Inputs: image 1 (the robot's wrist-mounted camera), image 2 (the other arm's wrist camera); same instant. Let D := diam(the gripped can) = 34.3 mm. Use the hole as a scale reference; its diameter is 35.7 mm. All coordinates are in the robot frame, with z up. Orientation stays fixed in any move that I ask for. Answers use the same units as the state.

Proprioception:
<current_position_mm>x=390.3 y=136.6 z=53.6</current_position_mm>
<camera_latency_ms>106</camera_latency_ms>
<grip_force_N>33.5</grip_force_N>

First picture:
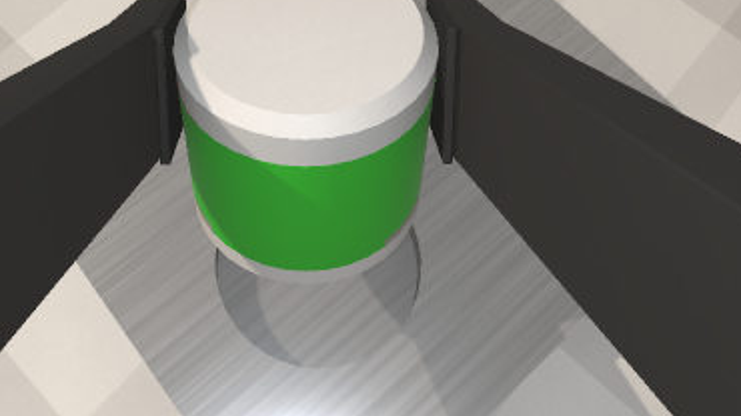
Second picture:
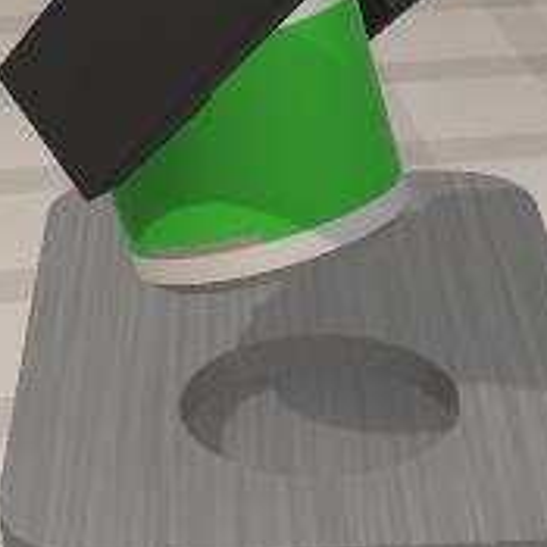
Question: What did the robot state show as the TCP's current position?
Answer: x=390.3 y=136.6 z=53.6
